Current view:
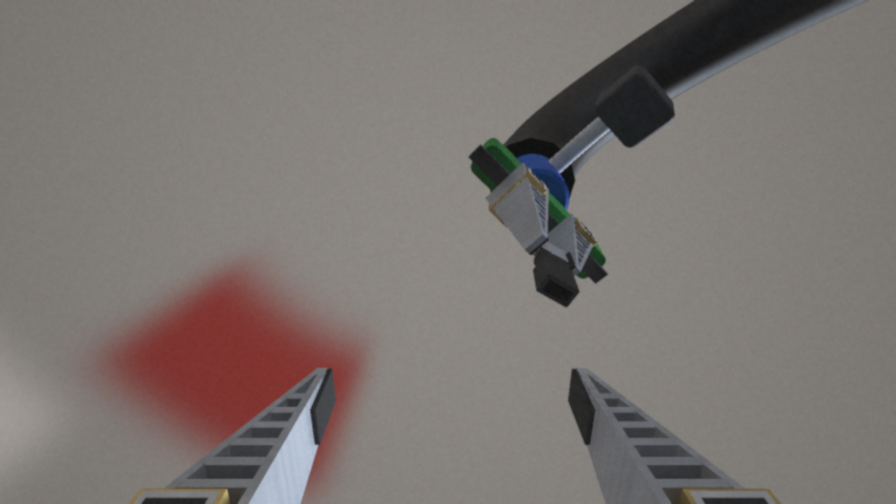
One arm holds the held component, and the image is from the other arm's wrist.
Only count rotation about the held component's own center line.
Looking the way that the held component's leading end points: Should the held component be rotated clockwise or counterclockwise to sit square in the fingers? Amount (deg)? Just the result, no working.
counterclockwise, 15°
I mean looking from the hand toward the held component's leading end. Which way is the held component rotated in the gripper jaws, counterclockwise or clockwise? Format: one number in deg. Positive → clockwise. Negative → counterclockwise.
15
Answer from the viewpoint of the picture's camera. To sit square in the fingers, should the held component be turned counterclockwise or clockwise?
clockwise
